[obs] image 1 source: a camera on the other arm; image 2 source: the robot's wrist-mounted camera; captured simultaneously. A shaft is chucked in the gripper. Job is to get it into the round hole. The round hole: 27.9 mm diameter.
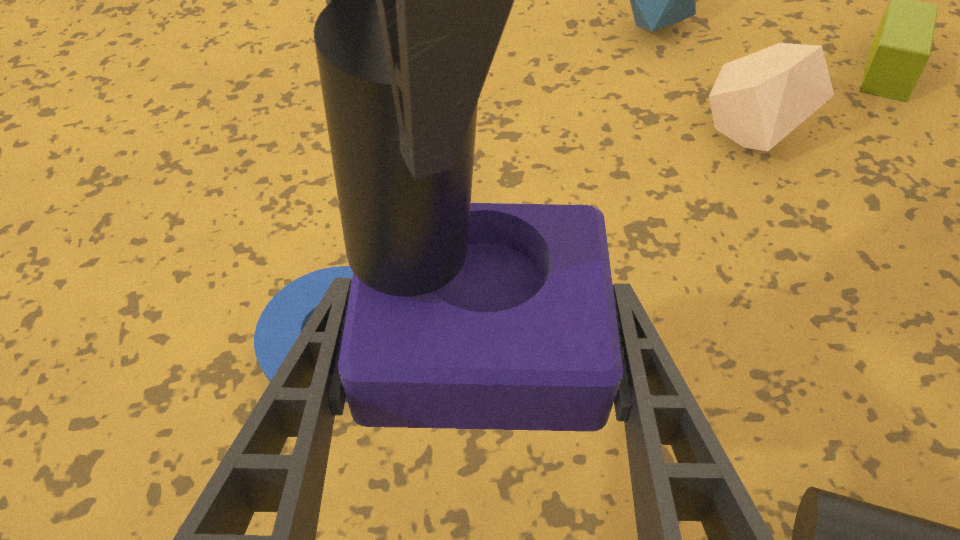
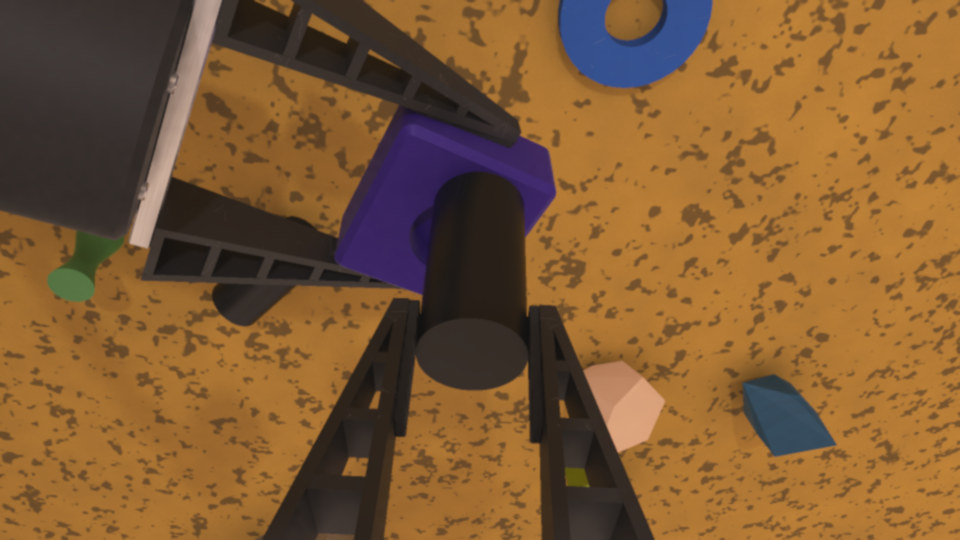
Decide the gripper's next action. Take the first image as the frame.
Tilt the shaft's rear end 3° left and 2° to the far side, pivoting on its tip. Shift the shaft 1.6 cm right. Then slide it straight in.
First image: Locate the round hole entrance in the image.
(484, 258)
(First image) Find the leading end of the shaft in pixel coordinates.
(407, 247)
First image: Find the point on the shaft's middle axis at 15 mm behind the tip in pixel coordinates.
(405, 197)
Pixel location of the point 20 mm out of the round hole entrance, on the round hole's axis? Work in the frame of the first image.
(486, 191)
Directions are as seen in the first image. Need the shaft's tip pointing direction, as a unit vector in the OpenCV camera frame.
[-0.06, 0.59, 0.80]
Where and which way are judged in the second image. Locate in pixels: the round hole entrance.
(457, 239)
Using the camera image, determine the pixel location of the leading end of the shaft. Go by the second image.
(479, 208)
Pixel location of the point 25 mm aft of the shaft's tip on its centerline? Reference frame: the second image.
(475, 272)
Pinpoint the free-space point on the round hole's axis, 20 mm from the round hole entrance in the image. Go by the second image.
(457, 286)
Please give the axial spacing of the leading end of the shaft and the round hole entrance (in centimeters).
0.5
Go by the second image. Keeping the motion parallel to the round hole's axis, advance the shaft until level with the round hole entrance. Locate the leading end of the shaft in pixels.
(478, 197)
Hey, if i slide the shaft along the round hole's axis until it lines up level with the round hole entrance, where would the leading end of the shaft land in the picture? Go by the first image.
(408, 262)
